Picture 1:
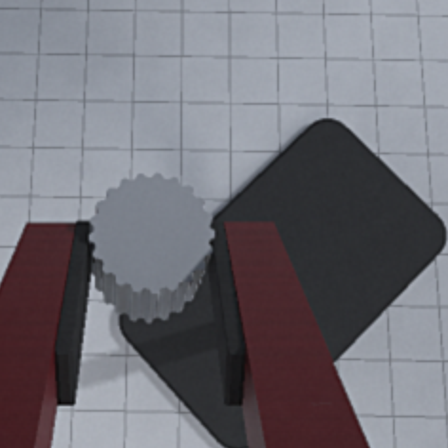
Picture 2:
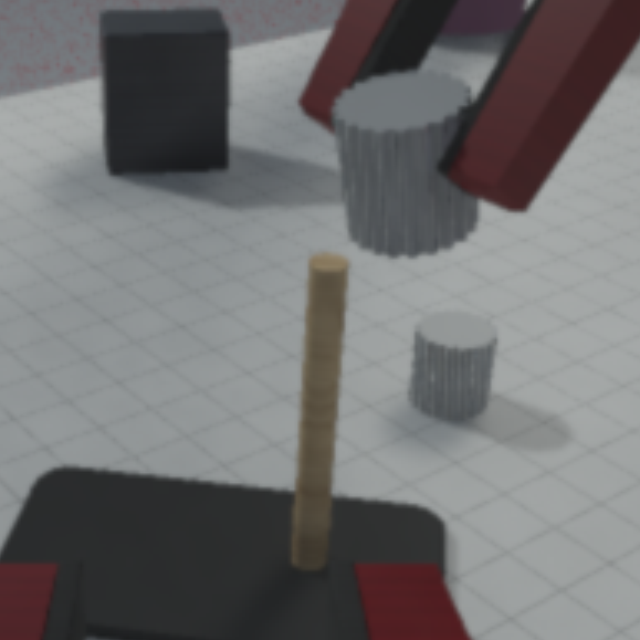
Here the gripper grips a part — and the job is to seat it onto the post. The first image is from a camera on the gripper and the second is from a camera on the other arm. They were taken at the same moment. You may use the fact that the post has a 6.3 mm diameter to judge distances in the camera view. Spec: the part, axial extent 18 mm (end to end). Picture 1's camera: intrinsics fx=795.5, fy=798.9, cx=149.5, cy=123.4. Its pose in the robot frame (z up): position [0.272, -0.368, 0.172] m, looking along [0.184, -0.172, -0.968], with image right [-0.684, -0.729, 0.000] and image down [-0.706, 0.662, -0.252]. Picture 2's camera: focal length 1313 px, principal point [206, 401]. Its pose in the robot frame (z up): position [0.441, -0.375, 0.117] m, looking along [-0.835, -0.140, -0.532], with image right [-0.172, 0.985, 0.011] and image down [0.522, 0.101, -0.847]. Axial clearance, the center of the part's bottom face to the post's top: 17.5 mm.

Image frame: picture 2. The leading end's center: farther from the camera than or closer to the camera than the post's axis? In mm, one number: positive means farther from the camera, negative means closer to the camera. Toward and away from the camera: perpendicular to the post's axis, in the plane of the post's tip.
-23
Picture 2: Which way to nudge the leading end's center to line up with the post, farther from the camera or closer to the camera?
farther
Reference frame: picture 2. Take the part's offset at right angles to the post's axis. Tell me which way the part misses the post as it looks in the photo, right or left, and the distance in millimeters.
Right, 11 millimeters
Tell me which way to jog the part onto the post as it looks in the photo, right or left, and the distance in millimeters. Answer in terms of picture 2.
Left, 11 millimeters
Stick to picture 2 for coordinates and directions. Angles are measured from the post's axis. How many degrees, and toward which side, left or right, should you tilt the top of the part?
9.8 degrees, right
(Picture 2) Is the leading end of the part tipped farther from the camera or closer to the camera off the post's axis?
farther
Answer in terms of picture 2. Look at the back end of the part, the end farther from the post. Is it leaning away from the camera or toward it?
Toward it
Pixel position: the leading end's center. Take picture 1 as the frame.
[146, 267]
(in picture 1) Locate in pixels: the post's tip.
[286, 322]
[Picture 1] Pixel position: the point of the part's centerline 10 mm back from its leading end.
[149, 248]
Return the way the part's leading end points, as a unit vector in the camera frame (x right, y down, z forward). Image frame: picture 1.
[-0.04, 0.44, 0.90]
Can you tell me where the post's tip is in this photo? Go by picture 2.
[328, 261]
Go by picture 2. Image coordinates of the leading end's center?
[412, 224]
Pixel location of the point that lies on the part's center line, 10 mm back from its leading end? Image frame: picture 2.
[406, 155]
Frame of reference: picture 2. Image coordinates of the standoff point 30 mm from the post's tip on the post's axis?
[341, 71]
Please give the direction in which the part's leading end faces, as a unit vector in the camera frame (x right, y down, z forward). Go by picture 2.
[0.17, 0.79, 0.59]
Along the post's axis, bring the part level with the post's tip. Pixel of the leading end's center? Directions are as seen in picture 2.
[401, 339]
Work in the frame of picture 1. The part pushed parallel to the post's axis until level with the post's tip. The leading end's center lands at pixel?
[147, 274]
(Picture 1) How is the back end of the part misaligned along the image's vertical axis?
Tilted up
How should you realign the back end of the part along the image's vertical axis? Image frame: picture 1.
Tilt it down
